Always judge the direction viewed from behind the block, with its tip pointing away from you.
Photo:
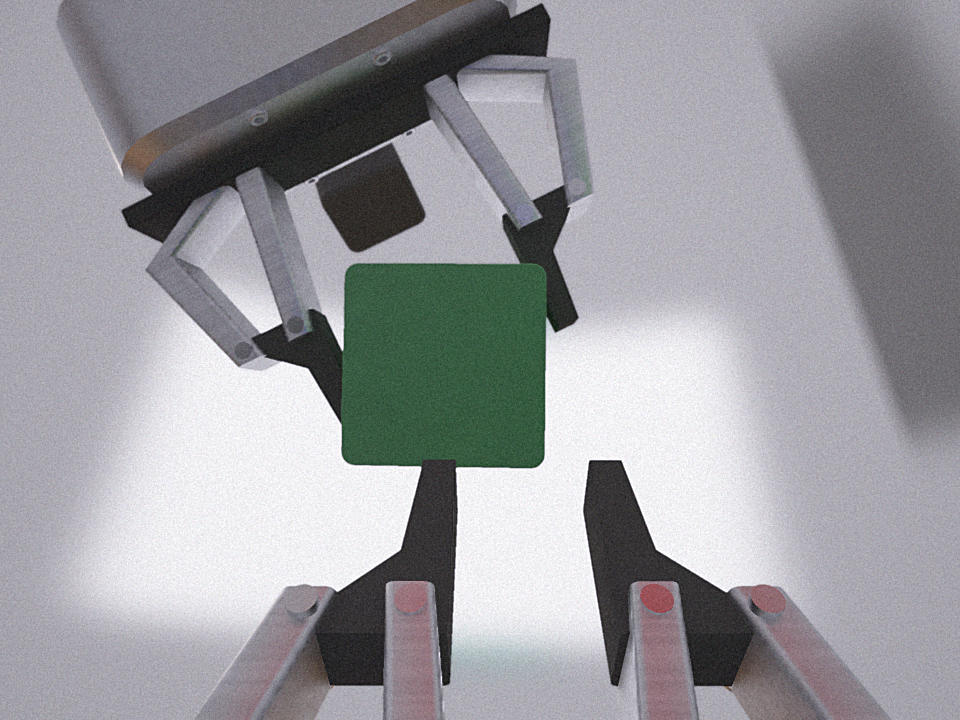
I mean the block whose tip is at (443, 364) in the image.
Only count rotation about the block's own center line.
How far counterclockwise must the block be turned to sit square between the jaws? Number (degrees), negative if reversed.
-26.8
